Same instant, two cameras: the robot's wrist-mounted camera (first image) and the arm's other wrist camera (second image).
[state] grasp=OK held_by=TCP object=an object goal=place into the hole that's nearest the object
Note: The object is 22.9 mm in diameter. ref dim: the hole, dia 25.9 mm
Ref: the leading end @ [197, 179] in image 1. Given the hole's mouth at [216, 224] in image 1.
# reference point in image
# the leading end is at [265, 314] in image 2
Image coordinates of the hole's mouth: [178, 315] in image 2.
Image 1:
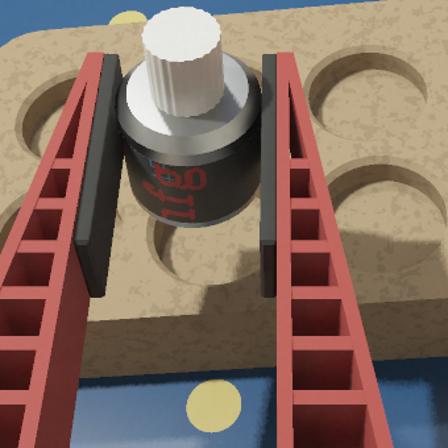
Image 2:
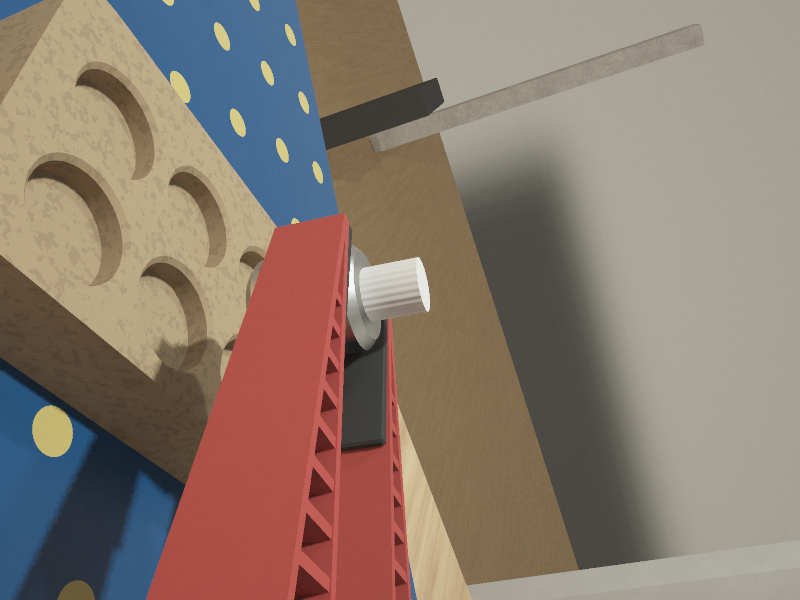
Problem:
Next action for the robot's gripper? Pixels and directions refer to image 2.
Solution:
Tilt the object's back end 4.4° toward the top of the picture and 4.1° nearer to the camera, pivoting on its leading end. Move the object 5.0 mm toward the top of the picture and 4.4 mm further from the camera. Then slide it straight in.
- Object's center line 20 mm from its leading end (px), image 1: [189, 103]
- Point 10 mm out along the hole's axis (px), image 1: [208, 194]
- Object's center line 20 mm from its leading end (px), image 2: [353, 297]
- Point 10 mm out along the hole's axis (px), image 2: [215, 304]
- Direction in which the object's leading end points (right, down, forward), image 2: [-0.96, 0.18, 0.21]
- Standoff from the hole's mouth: 23.6 mm
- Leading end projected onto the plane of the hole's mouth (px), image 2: [174, 339]
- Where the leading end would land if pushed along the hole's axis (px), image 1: [217, 252]
